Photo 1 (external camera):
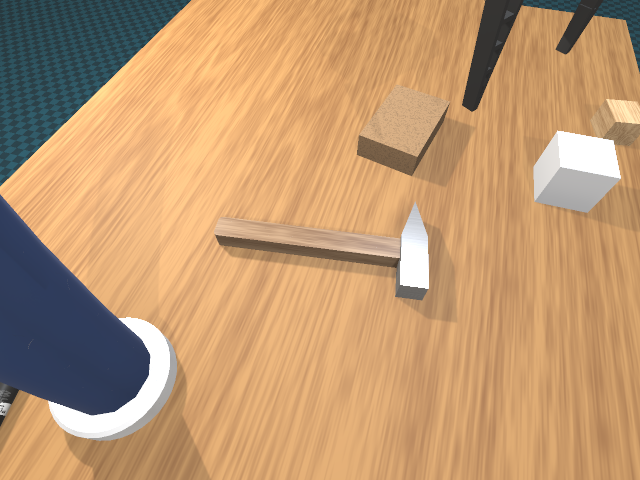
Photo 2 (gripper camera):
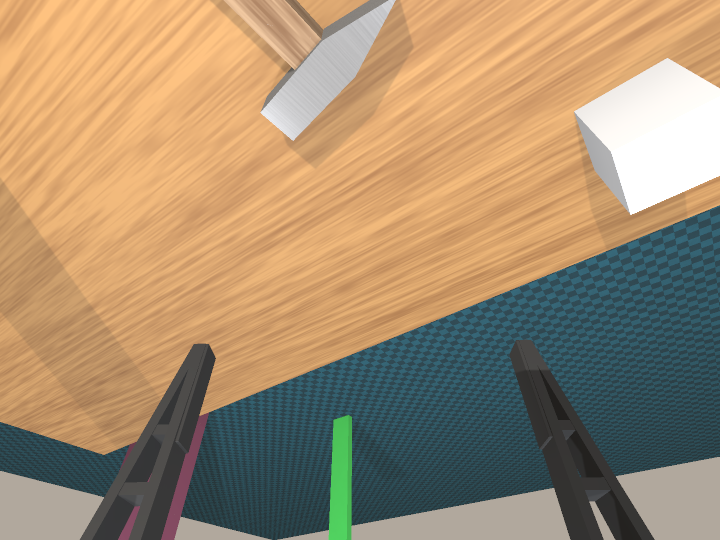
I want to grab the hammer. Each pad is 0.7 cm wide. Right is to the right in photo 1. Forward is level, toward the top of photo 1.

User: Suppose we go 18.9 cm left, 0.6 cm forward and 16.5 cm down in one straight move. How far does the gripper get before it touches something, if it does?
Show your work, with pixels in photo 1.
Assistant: Path of the gripper's tip: (518, 77) to (232, 236)
Height above the table: 19.3 cm to 2.8 cm
Nothing is in the way.
Answer: All the way
